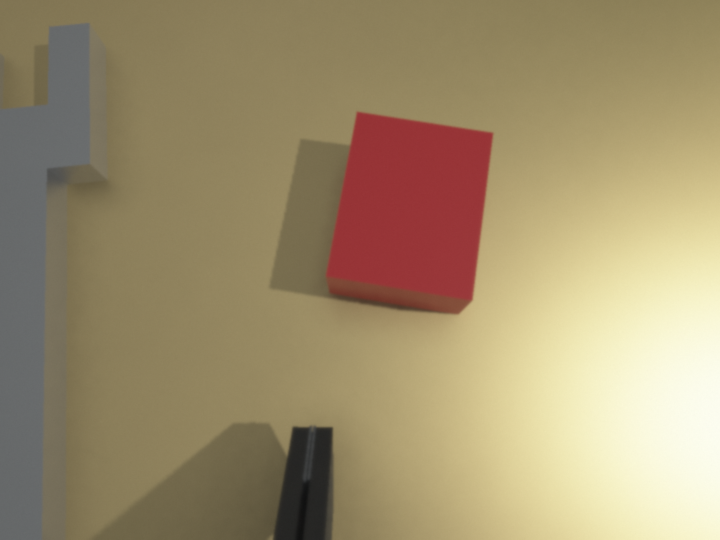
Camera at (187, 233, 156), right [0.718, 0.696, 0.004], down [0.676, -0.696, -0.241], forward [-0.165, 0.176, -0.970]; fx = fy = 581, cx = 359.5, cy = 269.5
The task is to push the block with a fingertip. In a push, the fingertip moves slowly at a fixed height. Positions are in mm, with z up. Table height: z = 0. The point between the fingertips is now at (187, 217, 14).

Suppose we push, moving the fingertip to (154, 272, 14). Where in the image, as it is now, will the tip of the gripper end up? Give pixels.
(374, 211)

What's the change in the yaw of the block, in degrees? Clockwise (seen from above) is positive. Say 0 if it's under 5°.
26

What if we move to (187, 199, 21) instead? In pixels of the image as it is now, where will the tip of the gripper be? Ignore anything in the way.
(247, 532)

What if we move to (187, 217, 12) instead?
(314, 464)

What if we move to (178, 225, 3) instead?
(312, 412)
